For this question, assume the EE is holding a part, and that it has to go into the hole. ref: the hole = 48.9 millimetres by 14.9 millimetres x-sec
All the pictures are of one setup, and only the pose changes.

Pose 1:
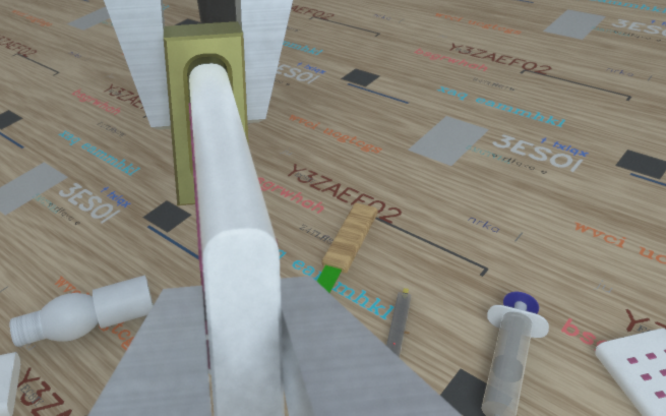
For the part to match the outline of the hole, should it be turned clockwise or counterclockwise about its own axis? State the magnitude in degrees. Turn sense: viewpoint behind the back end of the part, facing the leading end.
0.0 degrees
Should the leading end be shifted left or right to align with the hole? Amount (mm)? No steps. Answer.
0.0 mm
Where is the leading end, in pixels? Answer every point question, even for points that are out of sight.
x=211, y=127
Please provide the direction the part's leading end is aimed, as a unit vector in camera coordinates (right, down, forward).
[-0.09, -0.30, 0.95]

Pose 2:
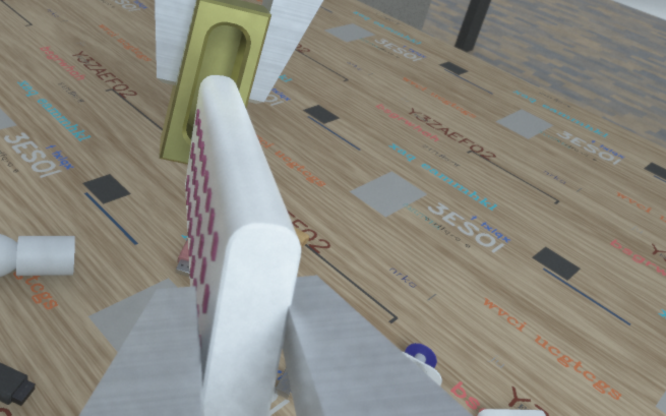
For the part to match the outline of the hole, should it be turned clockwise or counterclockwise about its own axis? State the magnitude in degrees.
5.2 degrees clockwise
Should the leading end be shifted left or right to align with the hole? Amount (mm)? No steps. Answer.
5.5 mm right
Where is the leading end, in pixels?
x=210, y=138
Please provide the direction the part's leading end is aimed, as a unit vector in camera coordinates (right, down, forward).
[-0.09, -0.27, 0.96]

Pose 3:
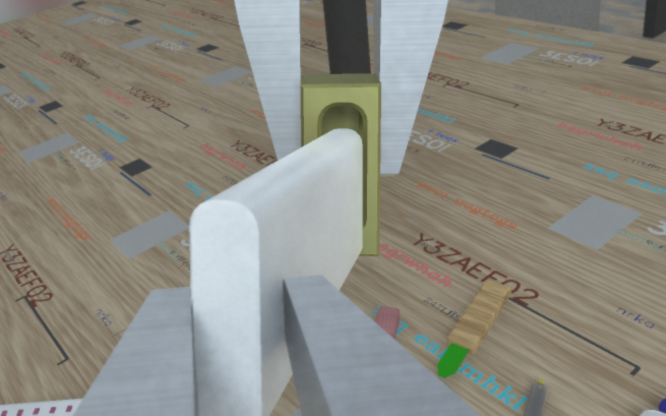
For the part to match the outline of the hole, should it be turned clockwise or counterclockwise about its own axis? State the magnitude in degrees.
0.8 degrees clockwise
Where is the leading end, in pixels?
x=343, y=193
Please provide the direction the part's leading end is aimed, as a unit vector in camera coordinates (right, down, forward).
[0.33, -0.09, 0.94]

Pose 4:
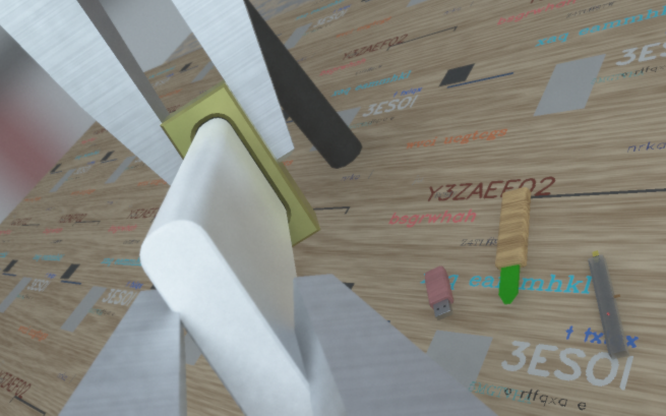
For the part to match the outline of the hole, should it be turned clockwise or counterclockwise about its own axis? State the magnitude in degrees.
0.0 degrees
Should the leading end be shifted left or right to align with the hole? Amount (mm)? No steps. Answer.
0.3 mm left
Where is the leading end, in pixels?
x=241, y=175
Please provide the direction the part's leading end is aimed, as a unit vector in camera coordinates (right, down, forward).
[0.03, -0.14, 0.99]

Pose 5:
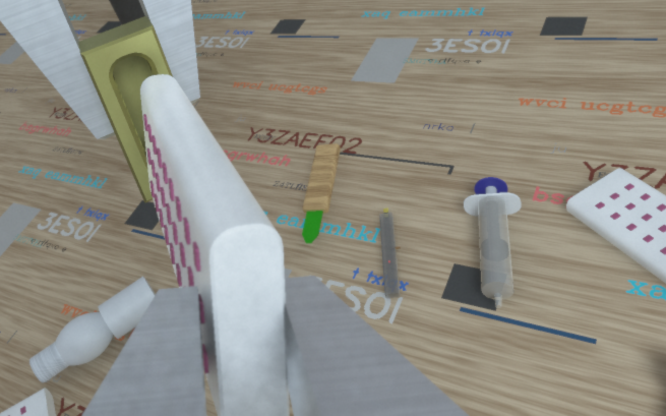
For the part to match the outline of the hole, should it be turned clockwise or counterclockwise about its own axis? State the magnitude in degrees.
16.0 degrees counterclockwise
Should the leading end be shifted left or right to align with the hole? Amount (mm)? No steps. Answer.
1.5 mm left
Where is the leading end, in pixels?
x=163, y=138
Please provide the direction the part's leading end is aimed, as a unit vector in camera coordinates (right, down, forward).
[-0.23, -0.27, 0.94]

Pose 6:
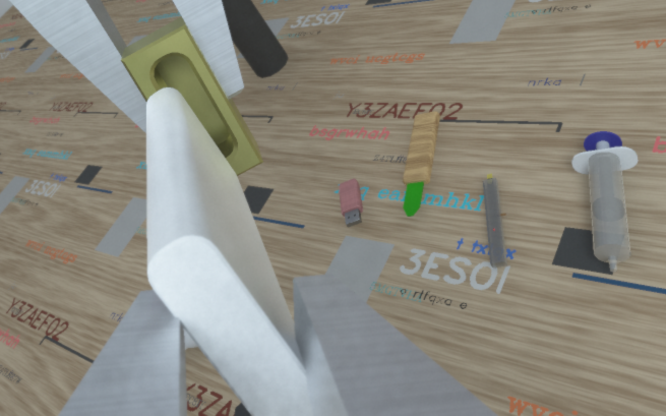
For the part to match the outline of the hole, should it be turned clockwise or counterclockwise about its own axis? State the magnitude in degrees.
3.9 degrees clockwise
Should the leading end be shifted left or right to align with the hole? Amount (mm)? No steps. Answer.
1.6 mm right
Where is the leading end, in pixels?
x=193, y=144
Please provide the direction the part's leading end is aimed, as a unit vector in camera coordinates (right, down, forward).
[-0.13, -0.25, 0.96]
